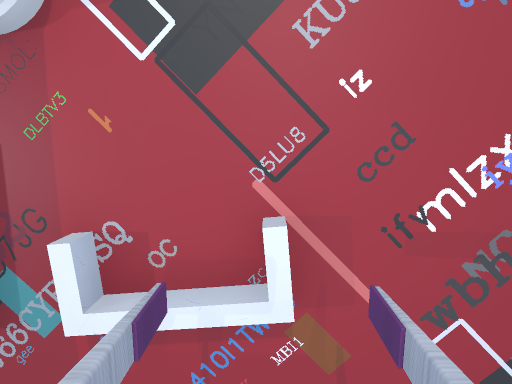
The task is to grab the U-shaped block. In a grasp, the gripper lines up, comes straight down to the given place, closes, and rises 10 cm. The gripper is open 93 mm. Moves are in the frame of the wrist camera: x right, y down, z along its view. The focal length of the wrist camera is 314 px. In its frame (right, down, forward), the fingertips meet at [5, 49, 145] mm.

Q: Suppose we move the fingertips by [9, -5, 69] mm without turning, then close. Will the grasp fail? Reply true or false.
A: false

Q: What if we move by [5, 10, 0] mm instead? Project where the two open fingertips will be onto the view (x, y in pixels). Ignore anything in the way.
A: [177, 319] and [379, 323]

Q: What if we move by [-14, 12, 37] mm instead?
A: [161, 297] and [322, 299]

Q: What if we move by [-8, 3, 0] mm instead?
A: [148, 303] and [350, 307]

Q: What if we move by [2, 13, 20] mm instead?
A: [182, 308] and [359, 312]

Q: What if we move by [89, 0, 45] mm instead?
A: [333, 272] and [490, 274]

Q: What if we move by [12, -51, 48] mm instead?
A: [208, 189] and [360, 189]

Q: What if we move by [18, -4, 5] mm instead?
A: [206, 285] and [402, 288]
